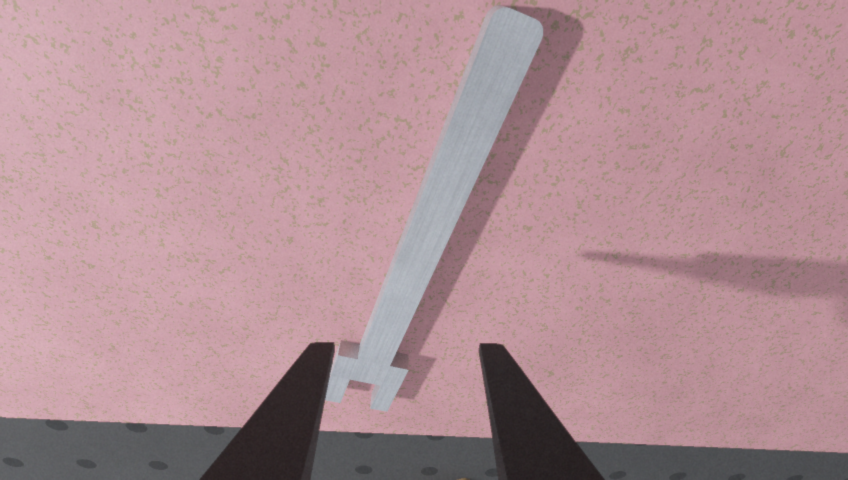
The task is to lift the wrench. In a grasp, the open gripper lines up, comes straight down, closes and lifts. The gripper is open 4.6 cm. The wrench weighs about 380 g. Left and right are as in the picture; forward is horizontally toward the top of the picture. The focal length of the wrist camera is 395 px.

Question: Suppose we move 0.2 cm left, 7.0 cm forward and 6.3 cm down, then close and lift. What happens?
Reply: A finger hits the wrench on the way in.
